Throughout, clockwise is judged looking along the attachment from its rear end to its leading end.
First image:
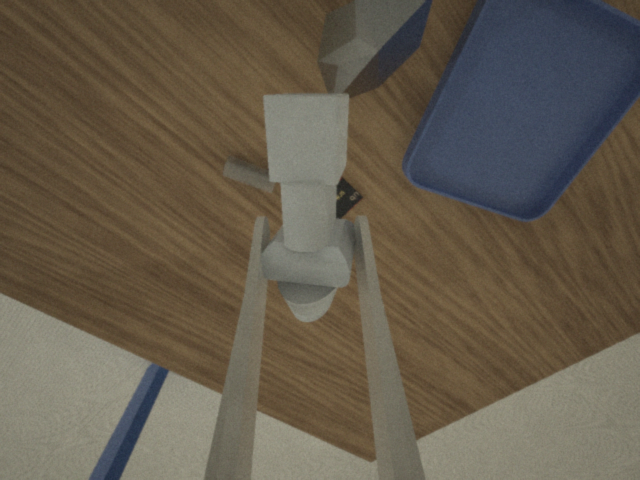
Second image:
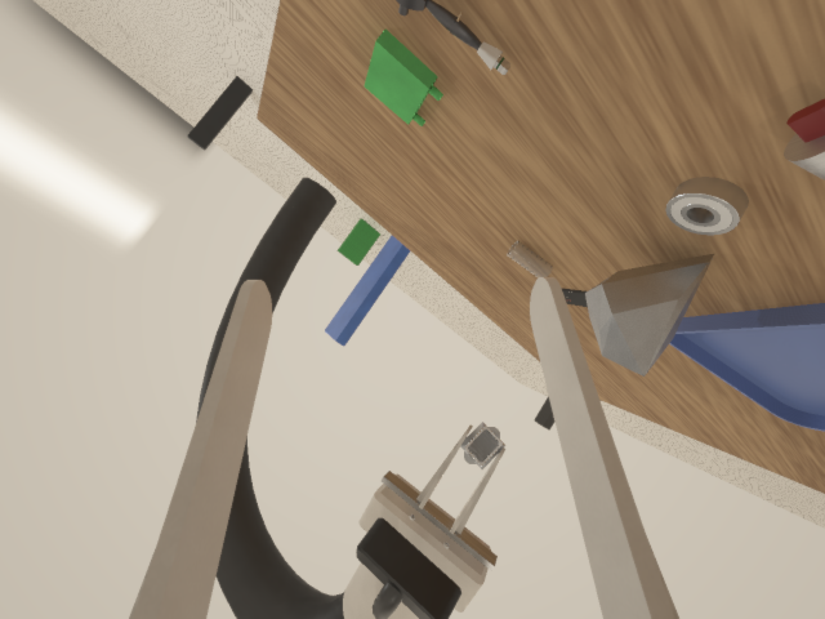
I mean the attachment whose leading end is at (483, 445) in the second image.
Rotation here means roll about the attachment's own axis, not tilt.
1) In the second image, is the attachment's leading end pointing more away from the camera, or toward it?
toward
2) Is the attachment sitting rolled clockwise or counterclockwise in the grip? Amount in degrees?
counterclockwise, 12°
